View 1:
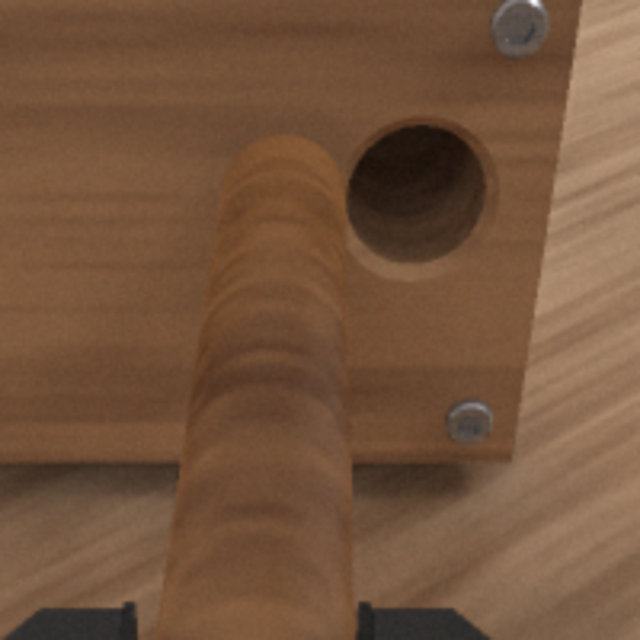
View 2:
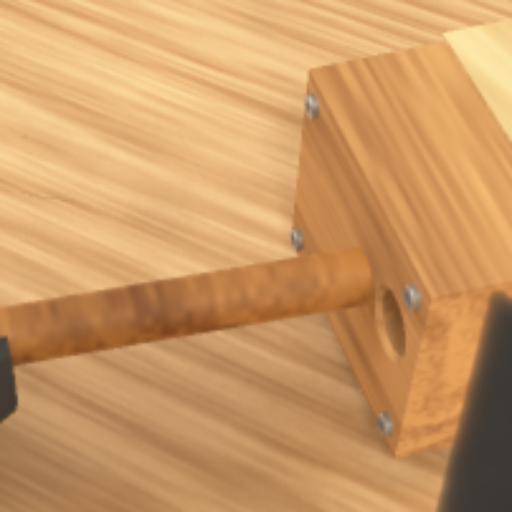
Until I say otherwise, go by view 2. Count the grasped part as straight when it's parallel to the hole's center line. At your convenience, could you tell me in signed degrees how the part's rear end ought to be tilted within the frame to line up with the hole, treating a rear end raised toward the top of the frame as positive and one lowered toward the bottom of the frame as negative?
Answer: -2.7°
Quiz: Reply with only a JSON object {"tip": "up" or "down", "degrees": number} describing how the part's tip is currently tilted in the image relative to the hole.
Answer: {"tip": "down", "degrees": 2.7}
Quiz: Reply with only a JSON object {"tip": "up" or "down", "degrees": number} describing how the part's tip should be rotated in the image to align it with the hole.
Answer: {"tip": "up", "degrees": 2.7}
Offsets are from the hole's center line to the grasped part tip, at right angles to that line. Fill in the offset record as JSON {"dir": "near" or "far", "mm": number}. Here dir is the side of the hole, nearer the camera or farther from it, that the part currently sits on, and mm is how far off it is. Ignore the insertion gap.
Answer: {"dir": "far", "mm": 7.7}
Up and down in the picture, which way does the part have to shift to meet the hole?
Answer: Down
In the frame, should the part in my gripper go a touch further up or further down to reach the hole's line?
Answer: down
